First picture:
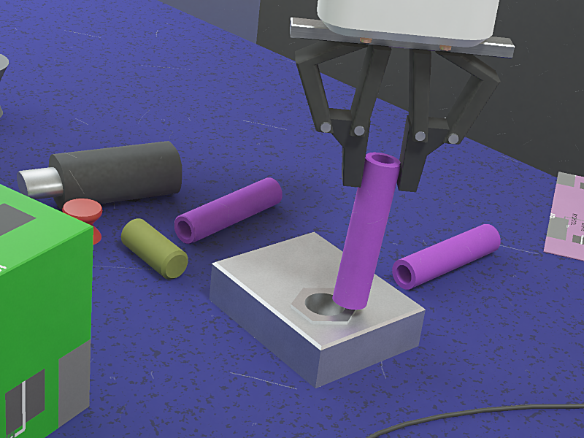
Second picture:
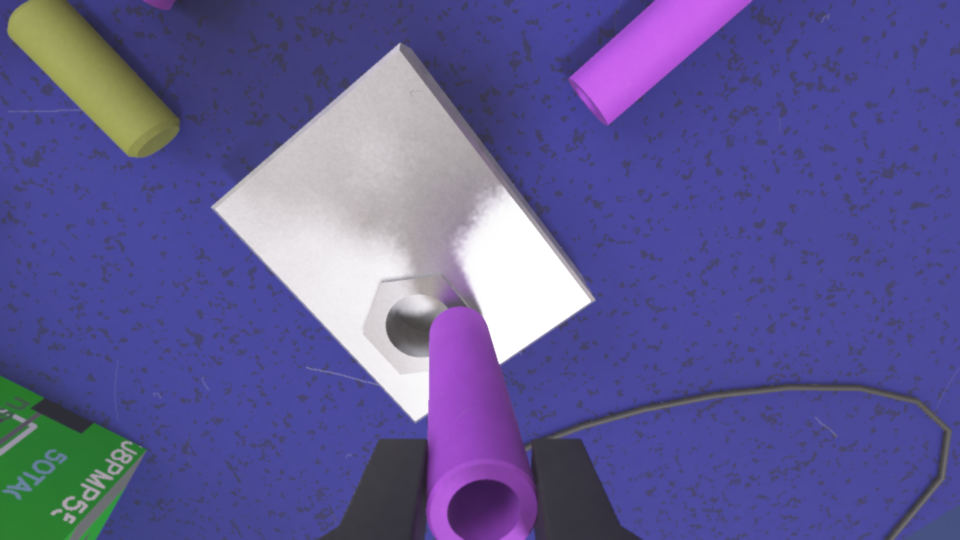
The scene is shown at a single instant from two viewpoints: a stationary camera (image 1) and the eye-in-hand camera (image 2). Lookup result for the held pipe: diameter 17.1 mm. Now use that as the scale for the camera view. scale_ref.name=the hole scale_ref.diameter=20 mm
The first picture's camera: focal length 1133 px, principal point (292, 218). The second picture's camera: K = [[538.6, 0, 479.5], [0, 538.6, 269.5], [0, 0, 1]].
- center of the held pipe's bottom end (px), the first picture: (349, 300)
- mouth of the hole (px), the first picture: (325, 304)
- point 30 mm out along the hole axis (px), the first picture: (332, 251)
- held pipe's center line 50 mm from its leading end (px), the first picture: (371, 207)
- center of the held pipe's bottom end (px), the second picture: (459, 335)
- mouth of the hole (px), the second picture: (420, 326)
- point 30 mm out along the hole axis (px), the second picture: (406, 380)
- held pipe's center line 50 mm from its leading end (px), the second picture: (472, 426)
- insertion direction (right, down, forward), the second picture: [0.00, -0.32, 0.95]
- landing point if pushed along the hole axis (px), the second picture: (460, 329)
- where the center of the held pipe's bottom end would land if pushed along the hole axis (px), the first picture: (348, 307)
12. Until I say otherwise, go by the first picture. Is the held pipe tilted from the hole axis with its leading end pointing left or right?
left
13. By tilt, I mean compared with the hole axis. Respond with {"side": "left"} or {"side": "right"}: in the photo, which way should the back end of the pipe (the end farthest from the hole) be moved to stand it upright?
{"side": "left"}
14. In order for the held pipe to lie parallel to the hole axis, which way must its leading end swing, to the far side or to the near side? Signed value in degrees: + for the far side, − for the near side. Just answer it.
5.7
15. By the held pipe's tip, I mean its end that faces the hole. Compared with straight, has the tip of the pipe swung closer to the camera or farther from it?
closer
